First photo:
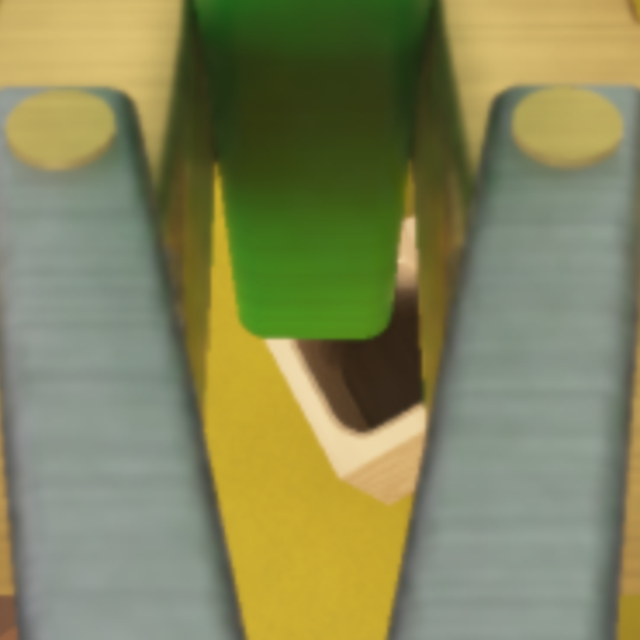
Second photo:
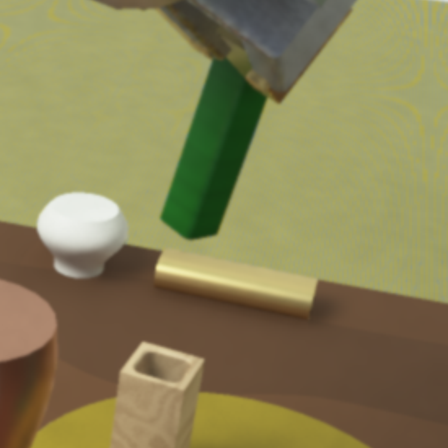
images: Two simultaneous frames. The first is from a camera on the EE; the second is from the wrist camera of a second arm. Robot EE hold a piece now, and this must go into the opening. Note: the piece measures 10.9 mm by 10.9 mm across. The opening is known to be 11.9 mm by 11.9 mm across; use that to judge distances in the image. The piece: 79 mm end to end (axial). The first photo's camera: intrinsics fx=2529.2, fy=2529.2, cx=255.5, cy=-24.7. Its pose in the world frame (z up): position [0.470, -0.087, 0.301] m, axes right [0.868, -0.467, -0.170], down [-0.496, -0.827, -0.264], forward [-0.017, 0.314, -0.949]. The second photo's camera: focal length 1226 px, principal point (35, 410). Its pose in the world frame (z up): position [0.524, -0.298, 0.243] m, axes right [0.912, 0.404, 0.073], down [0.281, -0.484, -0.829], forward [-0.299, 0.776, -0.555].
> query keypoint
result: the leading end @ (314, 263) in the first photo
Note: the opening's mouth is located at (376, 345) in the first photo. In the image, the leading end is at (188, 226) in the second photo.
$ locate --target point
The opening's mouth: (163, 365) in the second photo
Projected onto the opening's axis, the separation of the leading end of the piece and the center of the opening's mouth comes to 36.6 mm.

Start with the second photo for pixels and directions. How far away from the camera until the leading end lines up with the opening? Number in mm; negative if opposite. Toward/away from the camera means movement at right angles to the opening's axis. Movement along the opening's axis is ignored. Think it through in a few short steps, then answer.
Leading end at (188, 226), opening at (163, 365)
Gap along the axis ≈ 36.6 mm
Pushed straight in, it lands at (167, 364)
Its miss has a component of 1.6 px further from the camera
Scale that way ≈ 2.13 px/mm
Offset = 1.6 / 2.13 = 0.8 mm
Answer: -0.8
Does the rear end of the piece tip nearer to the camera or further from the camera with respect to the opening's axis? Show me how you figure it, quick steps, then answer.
If it were straight, the piece would be seen about 66° from end-on
It's seen about 64° from end-on
Its rear end leans 66 - 64 = 2° nearer to the camera, so its leading end points further from the camera
Answer: Nearer
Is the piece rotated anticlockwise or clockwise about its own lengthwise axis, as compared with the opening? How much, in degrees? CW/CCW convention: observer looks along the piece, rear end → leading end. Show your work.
Across its leading end, its midline runs from (172, 213) to (204, 238)
Matched to the opening, that would run from (166, 216) to (210, 235)
So it's rolled about 28° clockwise
Answer: Clockwise, 28°
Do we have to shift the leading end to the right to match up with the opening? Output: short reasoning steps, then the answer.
Leading end at (188, 226), opening at (163, 365)
Gap along the axis ≈ 36.6 mm
Pushed straight in, it lands at (167, 364)
Its miss has a component of 3.9 px to the right
Scale that way ≈ 4.17 px/mm
Offset = 3.9 / 4.17 = 0.9 mm
Answer: No
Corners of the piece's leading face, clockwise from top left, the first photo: (237, 188), (390, 188), (392, 339), (236, 339)
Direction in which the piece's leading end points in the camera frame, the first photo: [0.02, 0.35, 0.94]
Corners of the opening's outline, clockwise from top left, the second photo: (148, 347), (193, 360), (178, 383), (131, 370)
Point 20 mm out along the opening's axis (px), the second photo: (174, 292)
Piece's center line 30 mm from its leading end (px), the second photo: (231, 103)
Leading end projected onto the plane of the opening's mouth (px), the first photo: (378, 331)
